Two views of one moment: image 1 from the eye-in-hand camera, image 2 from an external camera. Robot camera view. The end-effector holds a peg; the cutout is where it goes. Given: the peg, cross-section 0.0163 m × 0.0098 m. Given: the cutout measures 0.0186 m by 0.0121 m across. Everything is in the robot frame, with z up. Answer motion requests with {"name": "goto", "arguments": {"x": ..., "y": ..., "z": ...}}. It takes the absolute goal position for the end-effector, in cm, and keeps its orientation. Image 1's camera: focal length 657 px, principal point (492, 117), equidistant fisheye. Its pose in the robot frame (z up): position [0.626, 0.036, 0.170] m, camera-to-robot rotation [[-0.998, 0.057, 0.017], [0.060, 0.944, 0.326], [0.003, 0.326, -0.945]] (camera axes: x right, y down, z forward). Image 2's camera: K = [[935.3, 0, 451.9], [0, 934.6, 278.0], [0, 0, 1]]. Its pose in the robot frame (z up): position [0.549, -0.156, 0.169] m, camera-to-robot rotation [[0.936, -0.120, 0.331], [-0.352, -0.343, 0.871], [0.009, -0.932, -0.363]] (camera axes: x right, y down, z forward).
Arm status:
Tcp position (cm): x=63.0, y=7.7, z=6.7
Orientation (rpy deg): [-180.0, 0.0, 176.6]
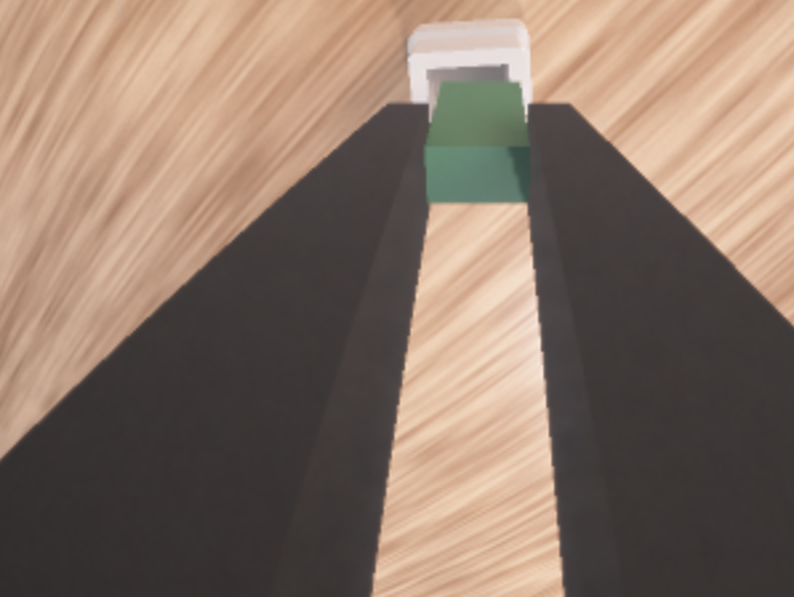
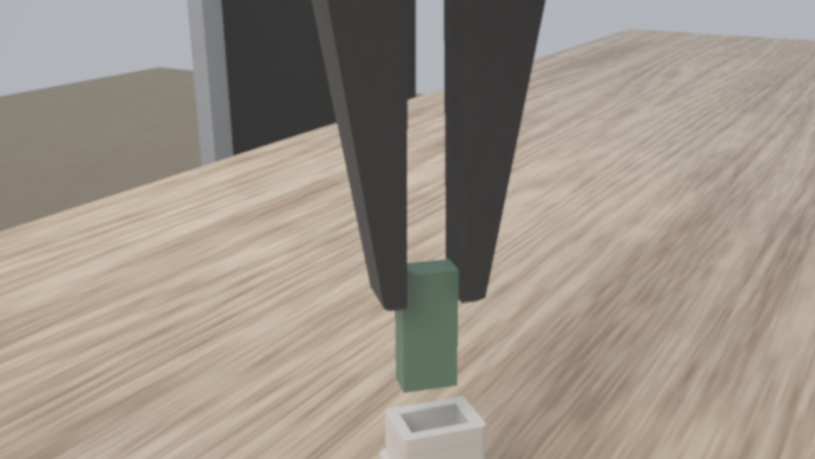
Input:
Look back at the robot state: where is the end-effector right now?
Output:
x=63.0, y=7.7, z=6.7
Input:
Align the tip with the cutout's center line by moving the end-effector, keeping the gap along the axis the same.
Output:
{"name": "goto", "arguments": {"x": 63.3, "y": 7.8, "z": 6.7}}
